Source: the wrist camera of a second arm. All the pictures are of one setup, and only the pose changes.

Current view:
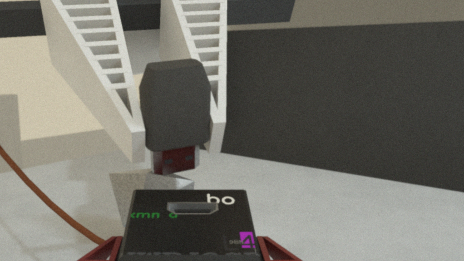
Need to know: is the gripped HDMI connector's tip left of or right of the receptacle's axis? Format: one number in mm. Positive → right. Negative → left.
-5
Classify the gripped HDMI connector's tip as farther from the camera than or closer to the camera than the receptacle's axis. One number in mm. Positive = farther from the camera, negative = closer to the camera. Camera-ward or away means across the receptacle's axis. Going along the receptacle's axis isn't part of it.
-2
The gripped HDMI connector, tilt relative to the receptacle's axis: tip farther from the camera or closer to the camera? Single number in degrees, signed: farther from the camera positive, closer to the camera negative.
0
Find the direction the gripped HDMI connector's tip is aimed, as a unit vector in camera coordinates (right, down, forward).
[0.00, 0.88, 0.47]

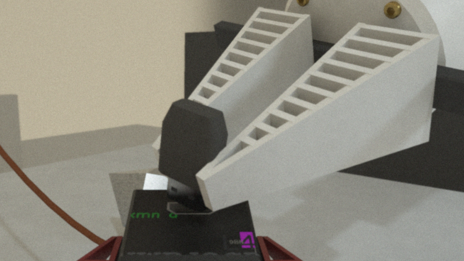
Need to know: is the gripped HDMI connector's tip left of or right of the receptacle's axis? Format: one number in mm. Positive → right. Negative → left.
-2
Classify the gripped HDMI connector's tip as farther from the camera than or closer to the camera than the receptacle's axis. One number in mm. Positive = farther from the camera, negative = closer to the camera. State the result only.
-1
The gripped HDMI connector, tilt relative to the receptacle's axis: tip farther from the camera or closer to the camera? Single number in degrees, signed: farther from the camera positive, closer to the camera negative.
0
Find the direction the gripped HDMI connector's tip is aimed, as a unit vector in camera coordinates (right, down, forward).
[-0.11, 0.87, 0.48]

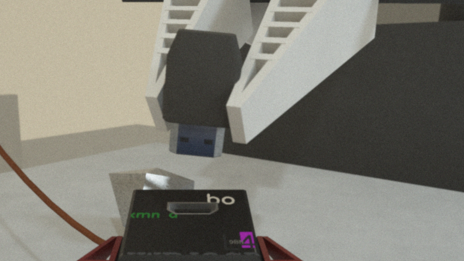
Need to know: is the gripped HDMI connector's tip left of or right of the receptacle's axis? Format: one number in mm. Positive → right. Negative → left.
1
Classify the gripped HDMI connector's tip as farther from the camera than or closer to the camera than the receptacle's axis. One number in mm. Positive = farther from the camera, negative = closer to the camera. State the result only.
-9
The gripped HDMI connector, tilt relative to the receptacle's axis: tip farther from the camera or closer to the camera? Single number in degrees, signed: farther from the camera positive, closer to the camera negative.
-7
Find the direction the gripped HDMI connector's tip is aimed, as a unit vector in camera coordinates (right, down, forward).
[-0.09, 0.93, 0.36]
